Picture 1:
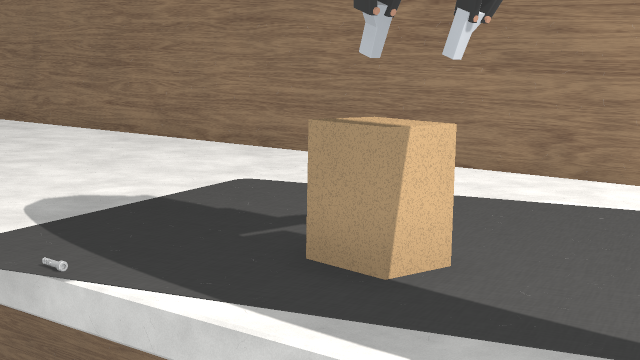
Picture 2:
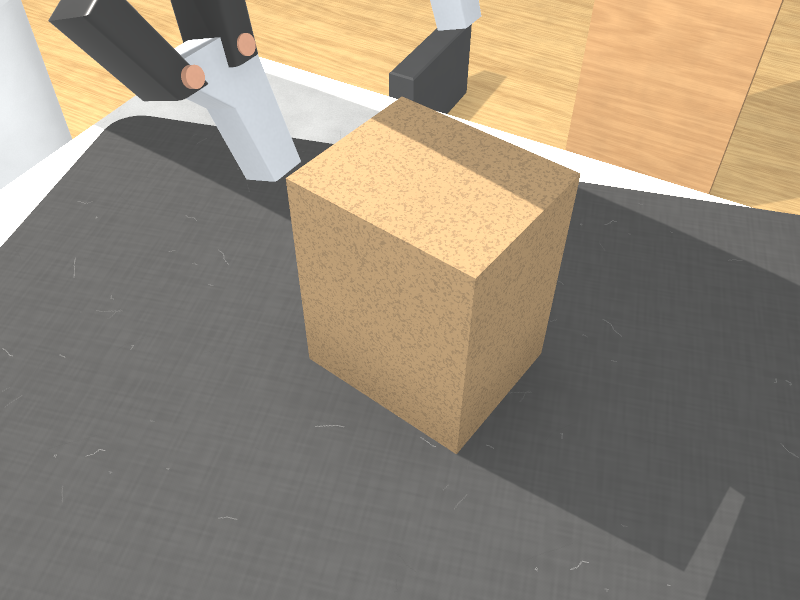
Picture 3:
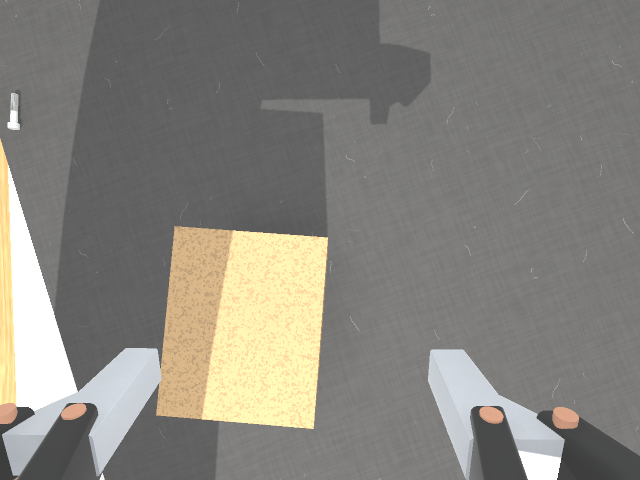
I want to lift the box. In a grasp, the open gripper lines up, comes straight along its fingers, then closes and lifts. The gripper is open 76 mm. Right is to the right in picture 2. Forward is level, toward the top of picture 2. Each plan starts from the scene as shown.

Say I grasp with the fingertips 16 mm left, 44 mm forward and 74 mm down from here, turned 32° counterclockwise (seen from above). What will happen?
A finger hits the box on the way in.

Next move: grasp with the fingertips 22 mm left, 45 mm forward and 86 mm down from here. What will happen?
The fingers miss it, and close on air.

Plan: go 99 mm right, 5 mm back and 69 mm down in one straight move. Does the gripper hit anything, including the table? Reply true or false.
false

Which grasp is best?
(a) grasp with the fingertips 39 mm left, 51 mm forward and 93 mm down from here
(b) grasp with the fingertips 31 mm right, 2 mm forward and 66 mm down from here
(b)

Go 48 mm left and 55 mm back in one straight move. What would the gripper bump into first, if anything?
Nothing

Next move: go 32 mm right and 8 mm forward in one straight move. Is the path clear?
Yes.

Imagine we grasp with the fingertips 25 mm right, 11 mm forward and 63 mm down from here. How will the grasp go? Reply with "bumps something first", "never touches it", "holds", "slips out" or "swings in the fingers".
holds

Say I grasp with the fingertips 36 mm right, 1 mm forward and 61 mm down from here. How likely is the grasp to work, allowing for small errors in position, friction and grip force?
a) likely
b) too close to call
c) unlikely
a

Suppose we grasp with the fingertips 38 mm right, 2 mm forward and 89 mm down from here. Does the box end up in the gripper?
Yes.

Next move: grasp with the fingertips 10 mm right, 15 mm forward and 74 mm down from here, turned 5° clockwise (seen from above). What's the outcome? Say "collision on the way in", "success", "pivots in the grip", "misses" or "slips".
success

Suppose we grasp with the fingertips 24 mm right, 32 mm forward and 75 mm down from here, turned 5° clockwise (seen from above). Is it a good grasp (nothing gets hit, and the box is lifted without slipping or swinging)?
No.
